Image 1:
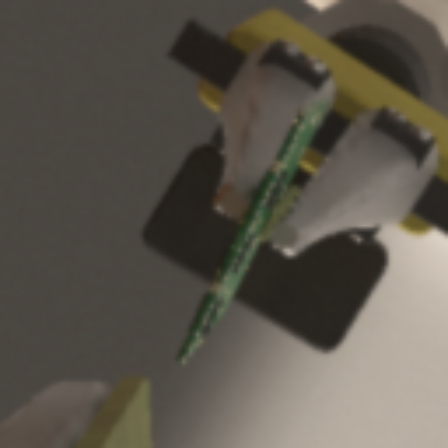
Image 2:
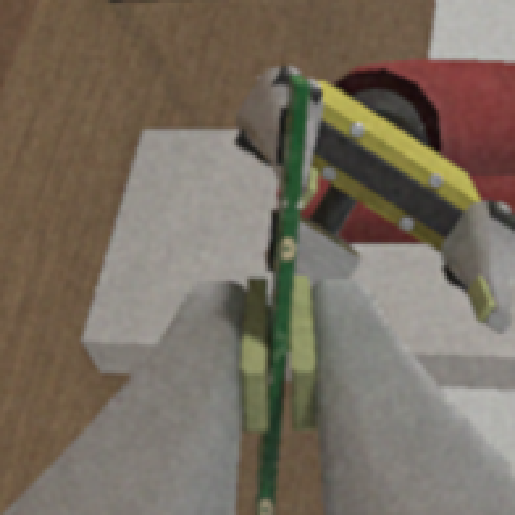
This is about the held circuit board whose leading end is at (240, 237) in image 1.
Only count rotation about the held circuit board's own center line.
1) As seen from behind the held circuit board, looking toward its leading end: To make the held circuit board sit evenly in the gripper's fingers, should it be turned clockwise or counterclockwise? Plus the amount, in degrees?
6° counterclockwise
